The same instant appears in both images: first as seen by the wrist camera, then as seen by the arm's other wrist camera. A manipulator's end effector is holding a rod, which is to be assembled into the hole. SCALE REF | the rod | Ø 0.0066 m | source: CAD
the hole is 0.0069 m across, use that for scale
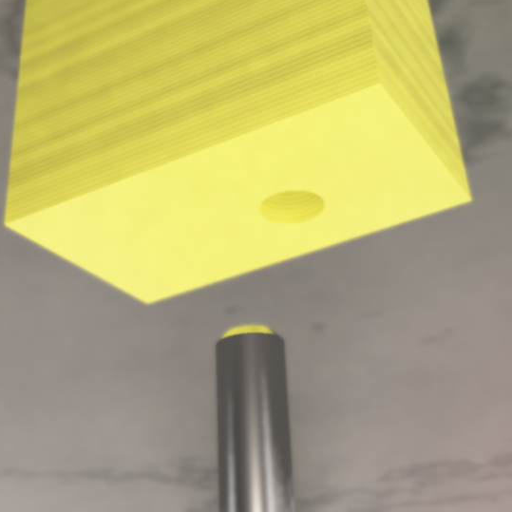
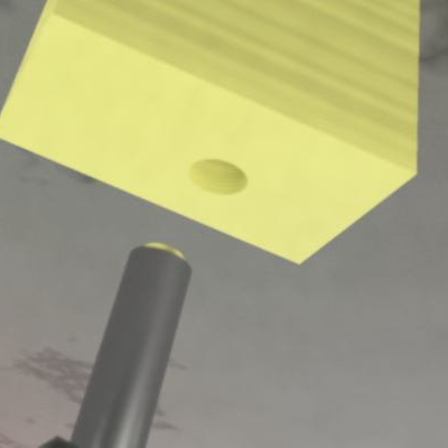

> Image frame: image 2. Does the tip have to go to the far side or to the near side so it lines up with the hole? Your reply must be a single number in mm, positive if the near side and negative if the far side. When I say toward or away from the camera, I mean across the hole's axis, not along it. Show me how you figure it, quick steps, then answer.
Image 2: tip at [162, 255], hole at [217, 177]
Image 1: tip at [249, 333], hole at [291, 207]
Let g be the gap along the axis, d the offset away from image 2's camera, and s the offset to the right in image 2
s ≈ -4.0 mm
In image 2 it looks 8.9 mm out along the axis: 0.83 g + 0.56 d + 0.01 s = 8.9
In image 1 it looks -5.2 mm across the axis (right is positive): 0.69 d + 0.73 s = -5.2
Solving: g = 13.0 mm, d = -3.3 mm
Final answer: -3.3

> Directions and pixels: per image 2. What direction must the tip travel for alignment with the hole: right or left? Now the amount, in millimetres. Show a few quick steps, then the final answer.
Tip at [162, 255], hole at [217, 177]
Gap along the axis ≈ 13.1 mm
Pushed straight in, it lands at [186, 153]
Its miss has a component of 36.0 px left
Scale that way ≈ 8.93 px/mm
Offset = 36.0 / 8.93 = 4.0 mm
Final answer: right, 4.0 mm

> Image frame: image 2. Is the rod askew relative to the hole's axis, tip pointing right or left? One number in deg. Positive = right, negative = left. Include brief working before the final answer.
Tip at [162, 255]
10 mm back along its center line: [136, 346]
If it were straight, that would be at [141, 347]
The difference has a component of 5.8 px left
At about 10.57 px/mm, that's 5.8 / 10.57 = 0.5 mm
Its tail end leans asin(0.5 / 10) = 3° that way, so its tip points right
Final answer: 3

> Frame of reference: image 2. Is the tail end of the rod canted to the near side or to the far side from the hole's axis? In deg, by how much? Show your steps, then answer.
Tip at [162, 255]
10 mm back along its center line: [136, 346]
If it were straight, that would be at [141, 347]
The difference has a component of 1.0 px to the far side
At about 4.37 px/mm, that's 1.0 / 4.37 = 0.2 mm
Its tail end leans asin(0.2 / 10) = 1° that way, so its tip points to the near side
Final answer: far side, 1°
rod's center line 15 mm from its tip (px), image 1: [256, 499]
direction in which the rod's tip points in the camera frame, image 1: [-0.07, -0.86, 0.50]
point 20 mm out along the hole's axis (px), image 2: [185, 341]
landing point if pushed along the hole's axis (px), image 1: [242, 214]

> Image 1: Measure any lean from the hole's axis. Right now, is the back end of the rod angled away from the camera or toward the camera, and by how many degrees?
Away from the camera, 3 degrees

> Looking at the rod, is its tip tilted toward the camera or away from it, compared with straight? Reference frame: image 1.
toward

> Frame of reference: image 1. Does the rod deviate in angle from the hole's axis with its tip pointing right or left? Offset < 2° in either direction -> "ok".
ok
